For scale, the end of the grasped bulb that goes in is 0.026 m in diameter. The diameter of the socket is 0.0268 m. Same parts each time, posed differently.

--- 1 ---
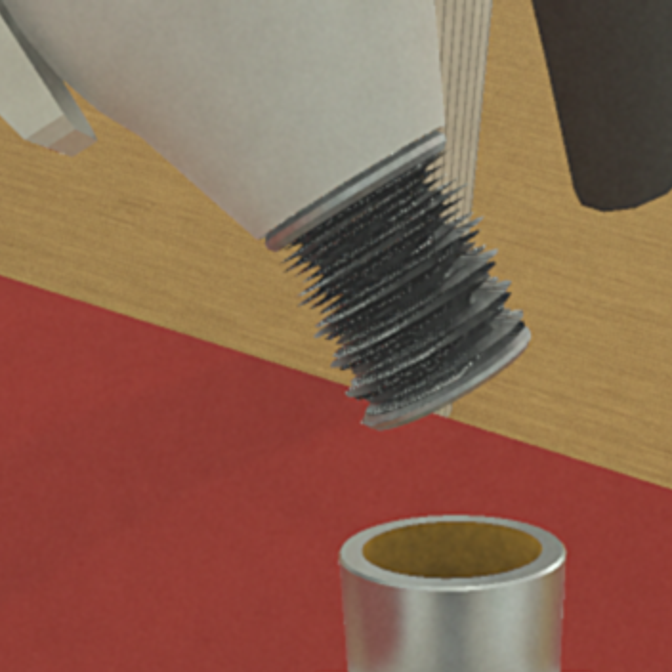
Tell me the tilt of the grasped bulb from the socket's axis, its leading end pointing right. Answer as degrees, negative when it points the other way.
+26.5
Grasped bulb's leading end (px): (448, 383)
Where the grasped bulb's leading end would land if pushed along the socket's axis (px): (451, 547)

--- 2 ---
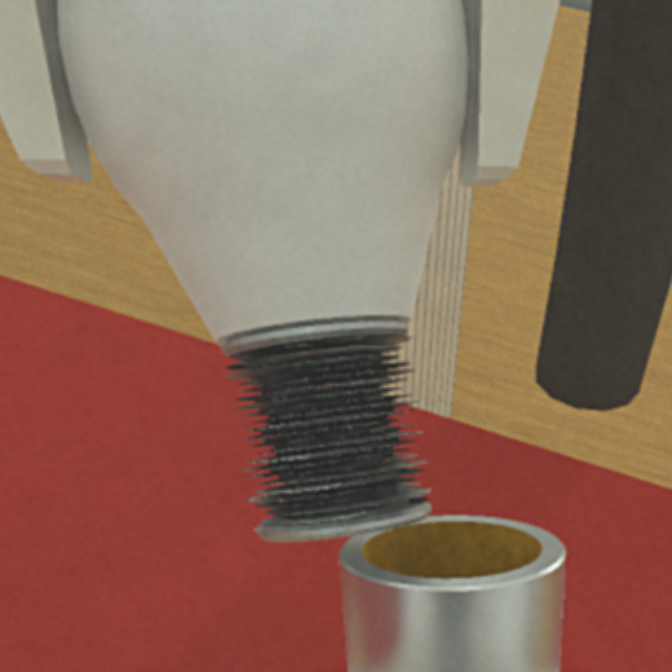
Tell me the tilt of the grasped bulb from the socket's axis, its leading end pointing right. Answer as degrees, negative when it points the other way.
+5.5
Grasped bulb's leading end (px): (345, 526)
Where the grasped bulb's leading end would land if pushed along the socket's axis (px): (348, 554)

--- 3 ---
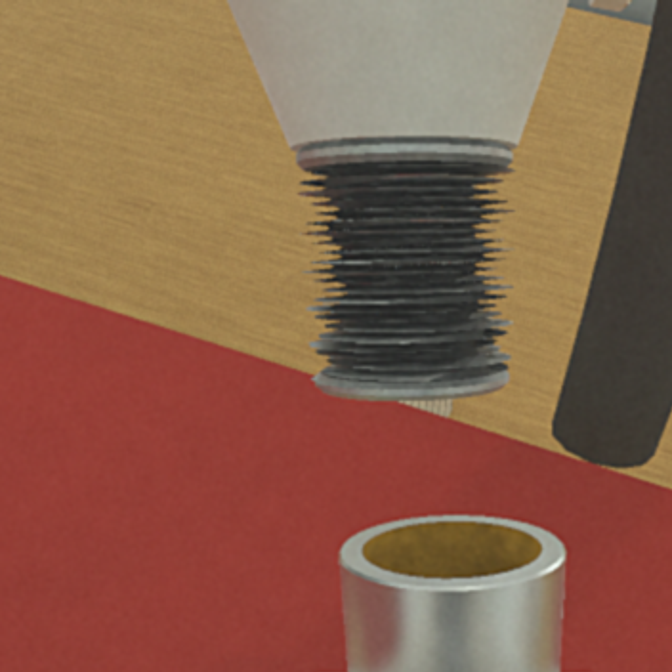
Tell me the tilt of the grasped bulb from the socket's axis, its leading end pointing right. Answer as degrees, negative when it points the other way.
0.0
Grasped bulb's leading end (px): (412, 386)
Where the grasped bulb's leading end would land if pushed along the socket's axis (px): (418, 559)

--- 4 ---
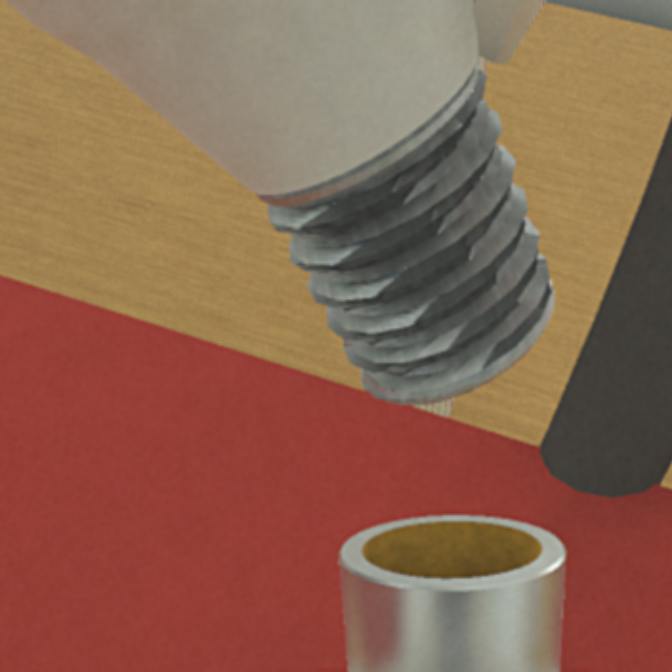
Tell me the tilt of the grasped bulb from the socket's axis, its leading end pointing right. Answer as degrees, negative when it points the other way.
+22.3
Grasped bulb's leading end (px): (458, 337)
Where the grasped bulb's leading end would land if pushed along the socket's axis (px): (460, 569)

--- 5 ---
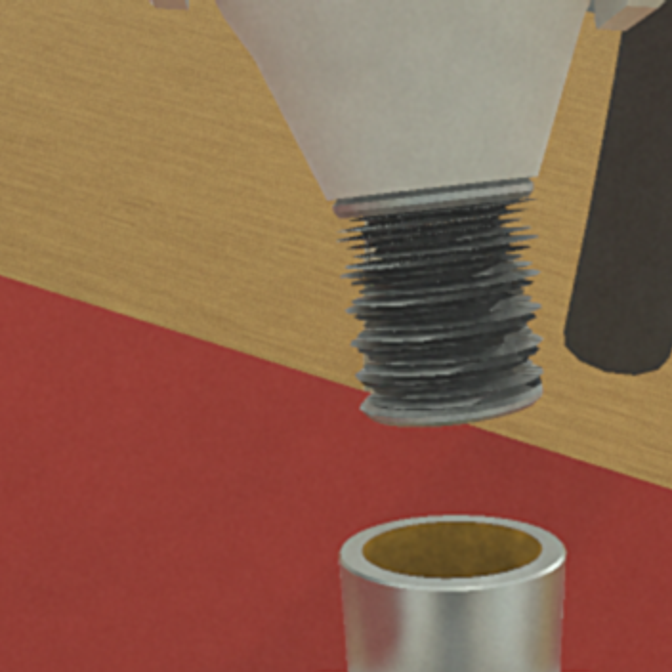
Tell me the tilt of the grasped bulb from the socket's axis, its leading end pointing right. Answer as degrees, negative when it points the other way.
+5.0
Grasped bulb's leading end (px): (452, 405)
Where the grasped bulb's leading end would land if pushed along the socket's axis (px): (454, 543)
